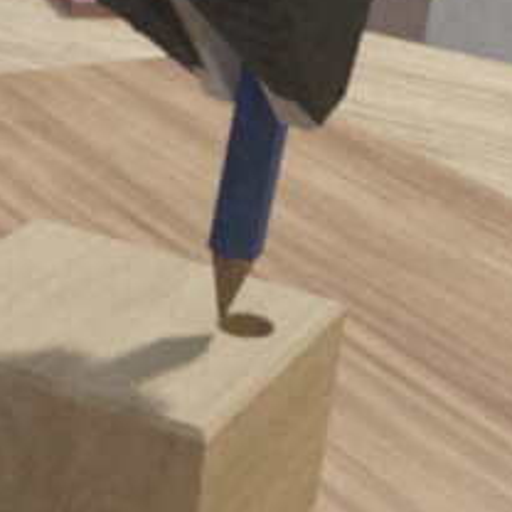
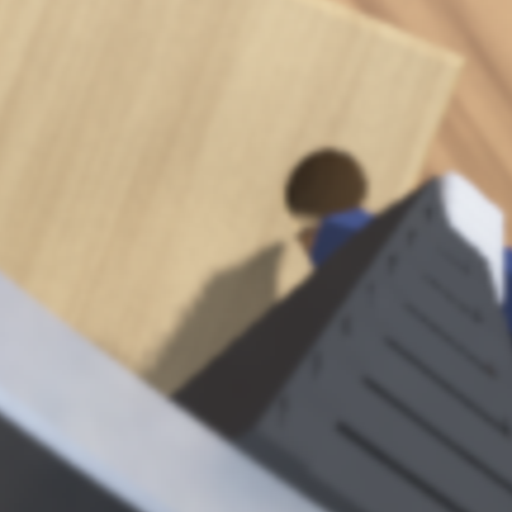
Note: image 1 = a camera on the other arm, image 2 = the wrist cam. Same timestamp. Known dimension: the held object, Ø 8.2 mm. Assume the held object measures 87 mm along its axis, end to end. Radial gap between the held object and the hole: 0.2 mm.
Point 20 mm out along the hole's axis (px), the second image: (409, 241)
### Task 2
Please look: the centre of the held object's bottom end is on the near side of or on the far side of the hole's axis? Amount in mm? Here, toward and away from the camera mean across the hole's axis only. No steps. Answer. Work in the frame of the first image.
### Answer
Near side, 4 mm
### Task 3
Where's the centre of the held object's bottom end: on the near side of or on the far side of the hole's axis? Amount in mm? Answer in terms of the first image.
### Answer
Near side, 4 mm
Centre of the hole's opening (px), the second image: (326, 193)
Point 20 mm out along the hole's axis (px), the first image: (260, 200)
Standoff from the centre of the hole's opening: 2 mm
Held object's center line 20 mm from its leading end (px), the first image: (247, 188)
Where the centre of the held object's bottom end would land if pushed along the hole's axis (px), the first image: (219, 332)
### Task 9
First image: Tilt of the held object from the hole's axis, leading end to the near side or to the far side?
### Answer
Near side
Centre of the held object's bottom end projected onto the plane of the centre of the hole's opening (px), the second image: (291, 230)
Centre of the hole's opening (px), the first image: (245, 324)
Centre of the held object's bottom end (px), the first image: (221, 318)
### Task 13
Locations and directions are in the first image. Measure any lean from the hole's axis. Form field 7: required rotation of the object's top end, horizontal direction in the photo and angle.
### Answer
Left, 4.4°
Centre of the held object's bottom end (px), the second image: (299, 235)
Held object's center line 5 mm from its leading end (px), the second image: (321, 242)
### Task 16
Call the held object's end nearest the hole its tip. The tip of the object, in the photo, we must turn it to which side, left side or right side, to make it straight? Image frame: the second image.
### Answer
right
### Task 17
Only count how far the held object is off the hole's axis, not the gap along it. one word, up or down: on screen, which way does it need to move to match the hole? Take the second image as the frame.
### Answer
up
